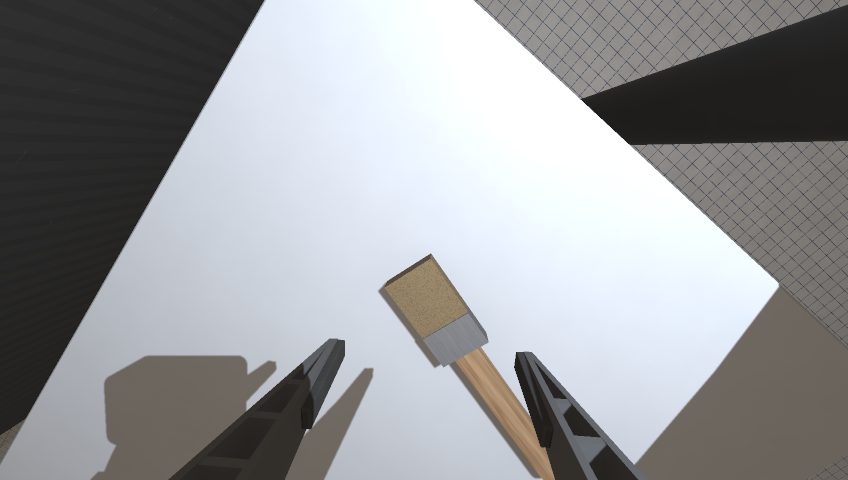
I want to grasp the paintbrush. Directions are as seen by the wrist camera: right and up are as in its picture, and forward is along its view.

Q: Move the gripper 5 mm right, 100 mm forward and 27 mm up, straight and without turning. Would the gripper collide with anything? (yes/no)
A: no

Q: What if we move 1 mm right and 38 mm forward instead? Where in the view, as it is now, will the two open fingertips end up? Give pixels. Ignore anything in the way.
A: [370, 317] and [492, 325]

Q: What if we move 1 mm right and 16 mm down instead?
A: [348, 399] and [518, 412]

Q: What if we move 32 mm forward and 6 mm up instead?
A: [364, 306] and [492, 314]

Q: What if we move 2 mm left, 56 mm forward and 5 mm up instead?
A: [369, 298] and [477, 305]
